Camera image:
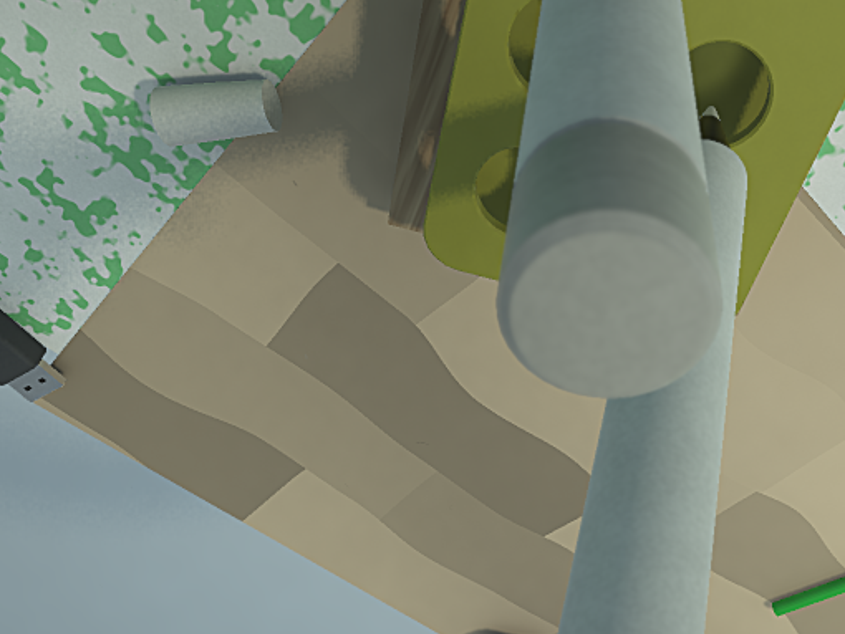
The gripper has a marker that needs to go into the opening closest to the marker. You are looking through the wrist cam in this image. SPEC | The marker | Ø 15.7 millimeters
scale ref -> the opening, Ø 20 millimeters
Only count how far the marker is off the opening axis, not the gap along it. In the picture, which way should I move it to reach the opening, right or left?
right
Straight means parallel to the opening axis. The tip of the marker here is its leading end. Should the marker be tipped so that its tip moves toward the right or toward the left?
Its tip should move toward the left.
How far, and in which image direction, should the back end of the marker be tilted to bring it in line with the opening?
9° to the right
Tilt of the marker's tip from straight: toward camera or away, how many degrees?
Toward, 3°
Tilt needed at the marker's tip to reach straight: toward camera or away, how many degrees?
Away, 3°
